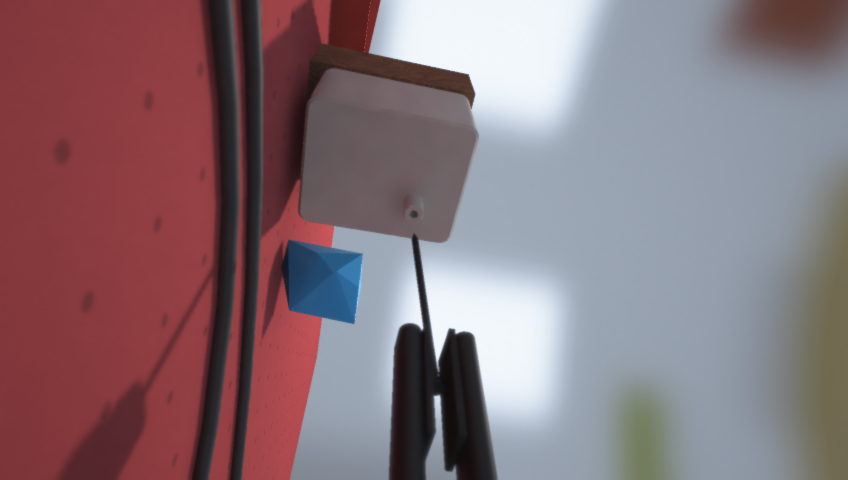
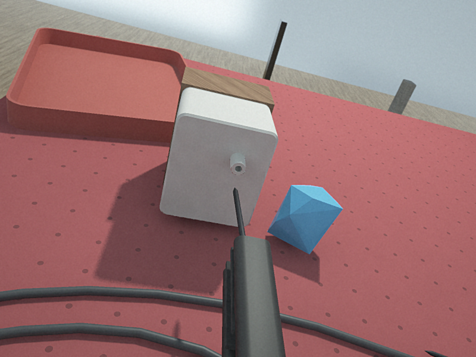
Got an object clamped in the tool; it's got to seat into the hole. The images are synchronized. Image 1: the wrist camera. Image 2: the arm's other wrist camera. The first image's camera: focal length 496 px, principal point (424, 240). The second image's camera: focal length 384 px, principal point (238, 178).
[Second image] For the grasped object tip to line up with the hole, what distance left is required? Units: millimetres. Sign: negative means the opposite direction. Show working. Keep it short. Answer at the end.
Tip at (234, 187), hole at (238, 169)
Gap along the axis ≈ 19.0 mm
Pushed straight in, it lands at (233, 168)
Its miss has a component of 4.8 px left
Scale that way ≈ 1.82 px/mm
Offset = 4.8 / 1.82 = 2.6 mm
Final answer: -2.6
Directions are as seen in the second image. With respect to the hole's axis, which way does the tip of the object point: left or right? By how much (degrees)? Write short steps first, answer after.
Tip at (234, 187)
30 mm back along its center line: (240, 221)
If it were straight, that would be at (237, 225)
The difference has a component of 3.2 px right
At about 2.27 px/mm, that's 3.2 / 2.27 = 1.4 mm
Its rear end leans asin(1.4 / 30) = 3° that way, so its tip points left
Final answer: left, 3°
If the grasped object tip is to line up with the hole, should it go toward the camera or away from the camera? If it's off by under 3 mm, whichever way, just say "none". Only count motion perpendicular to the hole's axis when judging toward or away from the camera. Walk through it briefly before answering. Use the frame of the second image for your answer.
The second image: tip at (234, 187), hole at (238, 169)
The first image: tip at (414, 233), hole at (413, 214)
Let g be the gap along the axis, d the offset away from the second image's camera, and s the offset to the right in the second image
s ≈ -2.7 mm
In the second image it looks 9.3 mm out along the axis: 0.52 g + 0.86 d + 0.01 s = 9.3
In the first image it looks 0.2 mm across the axis (right is positive): -0.99 d + 0.12 s = 0.2
Solving: g = 18.8 mm, d = -0.5 mm
Final answer: none
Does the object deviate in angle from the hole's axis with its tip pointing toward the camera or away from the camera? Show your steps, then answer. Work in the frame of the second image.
Tip at (234, 187)
30 mm back along its center line: (240, 221)
If it were straight, that would be at (237, 225)
The difference has a component of 3.9 px toward the camera
At about 1.77 px/mm, that's 3.9 / 1.77 = 2.2 mm
Its rear end leans asin(2.2 / 30) = 4° that way, so its tip points away from the camera
Final answer: away
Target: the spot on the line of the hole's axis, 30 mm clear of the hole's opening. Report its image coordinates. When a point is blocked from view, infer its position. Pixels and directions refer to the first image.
(413, 255)
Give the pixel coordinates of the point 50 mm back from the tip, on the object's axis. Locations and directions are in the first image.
(427, 327)
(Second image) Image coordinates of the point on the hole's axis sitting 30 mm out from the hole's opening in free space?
(241, 200)
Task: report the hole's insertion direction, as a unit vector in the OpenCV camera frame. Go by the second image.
[-0.04, -0.53, 0.84]
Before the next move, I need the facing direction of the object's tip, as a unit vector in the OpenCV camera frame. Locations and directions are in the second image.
[-0.09, -0.47, 0.88]
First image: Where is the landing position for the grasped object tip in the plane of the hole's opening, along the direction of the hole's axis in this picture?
(414, 209)
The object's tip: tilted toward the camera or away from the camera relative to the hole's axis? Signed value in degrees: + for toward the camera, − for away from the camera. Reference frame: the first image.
2
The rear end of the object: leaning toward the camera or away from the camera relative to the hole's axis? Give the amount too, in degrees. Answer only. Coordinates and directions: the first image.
away, 2°
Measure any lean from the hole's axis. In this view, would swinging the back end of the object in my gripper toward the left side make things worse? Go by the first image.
No
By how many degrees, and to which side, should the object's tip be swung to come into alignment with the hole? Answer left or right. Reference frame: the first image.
4 degrees, right
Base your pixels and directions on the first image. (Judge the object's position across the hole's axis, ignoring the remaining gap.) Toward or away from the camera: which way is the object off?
Toward the camera
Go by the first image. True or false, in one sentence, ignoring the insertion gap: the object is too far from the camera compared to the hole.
False, it is not too far from the camera.
